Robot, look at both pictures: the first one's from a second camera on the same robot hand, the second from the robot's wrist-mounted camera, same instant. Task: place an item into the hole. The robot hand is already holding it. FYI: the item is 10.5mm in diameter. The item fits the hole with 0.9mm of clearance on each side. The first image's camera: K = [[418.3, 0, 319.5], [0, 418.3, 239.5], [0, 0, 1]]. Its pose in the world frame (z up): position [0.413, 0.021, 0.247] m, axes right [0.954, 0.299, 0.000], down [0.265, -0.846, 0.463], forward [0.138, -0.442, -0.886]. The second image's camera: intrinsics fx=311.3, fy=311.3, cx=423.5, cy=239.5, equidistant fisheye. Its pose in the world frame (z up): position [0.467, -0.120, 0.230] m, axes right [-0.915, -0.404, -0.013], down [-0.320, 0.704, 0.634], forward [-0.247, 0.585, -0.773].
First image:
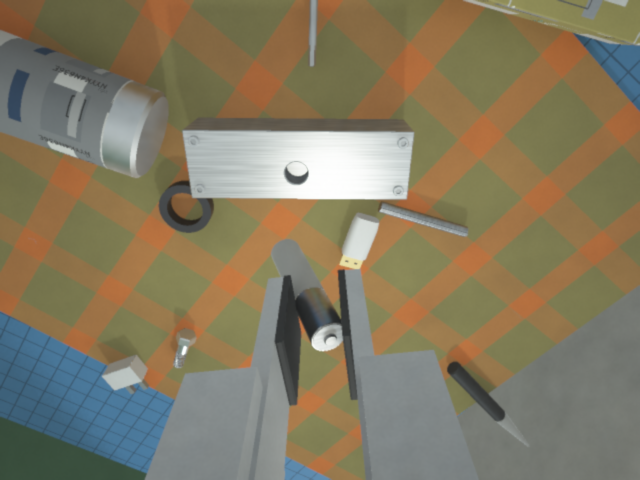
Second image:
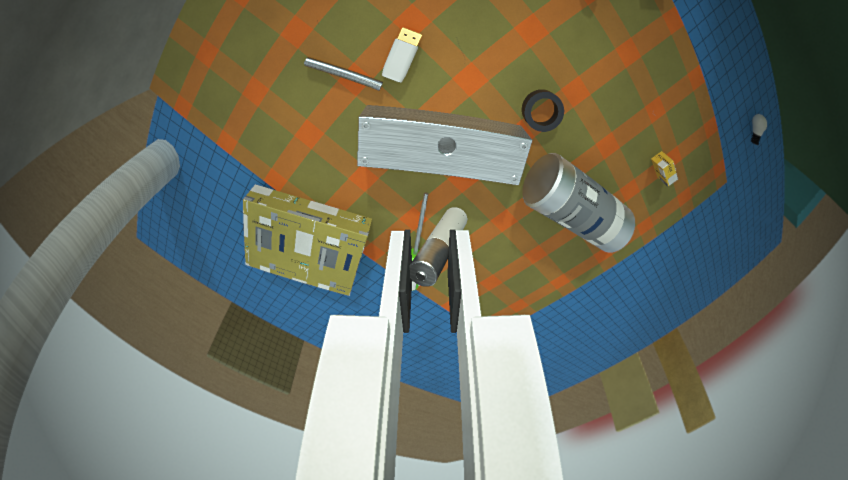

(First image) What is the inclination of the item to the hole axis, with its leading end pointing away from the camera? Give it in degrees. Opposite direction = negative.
-2
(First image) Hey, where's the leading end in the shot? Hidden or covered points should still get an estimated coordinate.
(285, 251)
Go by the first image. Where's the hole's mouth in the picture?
(296, 173)
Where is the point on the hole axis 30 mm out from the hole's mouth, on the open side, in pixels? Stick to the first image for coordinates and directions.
(293, 194)
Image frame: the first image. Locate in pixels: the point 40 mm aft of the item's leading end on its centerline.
(324, 327)
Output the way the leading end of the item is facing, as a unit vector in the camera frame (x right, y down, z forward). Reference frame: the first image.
[-0.34, -0.52, 0.78]
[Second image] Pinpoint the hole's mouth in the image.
(447, 146)
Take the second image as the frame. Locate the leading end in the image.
(456, 217)
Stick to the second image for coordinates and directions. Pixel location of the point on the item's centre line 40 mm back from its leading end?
(426, 268)
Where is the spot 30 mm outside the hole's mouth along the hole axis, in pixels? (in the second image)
(449, 165)
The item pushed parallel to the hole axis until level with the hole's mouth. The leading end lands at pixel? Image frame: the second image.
(446, 145)
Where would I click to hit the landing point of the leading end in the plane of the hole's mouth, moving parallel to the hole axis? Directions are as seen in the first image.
(296, 174)
